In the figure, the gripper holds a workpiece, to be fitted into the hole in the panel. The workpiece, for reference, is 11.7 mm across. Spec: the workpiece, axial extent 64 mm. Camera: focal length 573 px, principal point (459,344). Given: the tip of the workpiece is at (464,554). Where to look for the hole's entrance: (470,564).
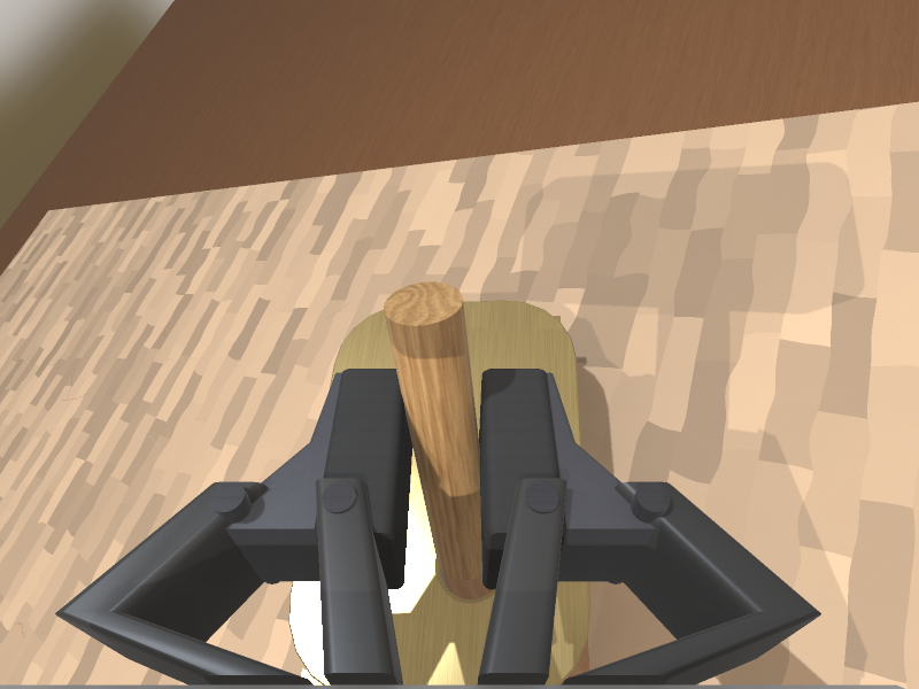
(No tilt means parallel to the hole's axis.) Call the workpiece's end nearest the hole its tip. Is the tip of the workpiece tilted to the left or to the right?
The tip is tilted to the left.
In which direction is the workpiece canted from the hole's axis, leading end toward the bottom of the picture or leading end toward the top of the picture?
down
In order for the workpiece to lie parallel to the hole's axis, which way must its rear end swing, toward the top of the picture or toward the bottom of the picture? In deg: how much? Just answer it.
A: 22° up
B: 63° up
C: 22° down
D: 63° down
C
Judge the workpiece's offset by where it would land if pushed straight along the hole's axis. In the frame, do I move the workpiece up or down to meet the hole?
down
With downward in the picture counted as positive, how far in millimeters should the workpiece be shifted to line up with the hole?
+0.6 mm
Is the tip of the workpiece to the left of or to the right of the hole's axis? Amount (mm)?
0.6 mm left
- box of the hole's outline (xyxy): [438, 531, 502, 598]
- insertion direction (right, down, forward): [0.14, 0.52, 0.85]
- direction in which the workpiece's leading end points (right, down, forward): [0.10, 0.80, 0.60]
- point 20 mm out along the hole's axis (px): (457,543)
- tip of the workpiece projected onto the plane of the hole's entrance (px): (468,561)
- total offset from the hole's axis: 0.9 mm
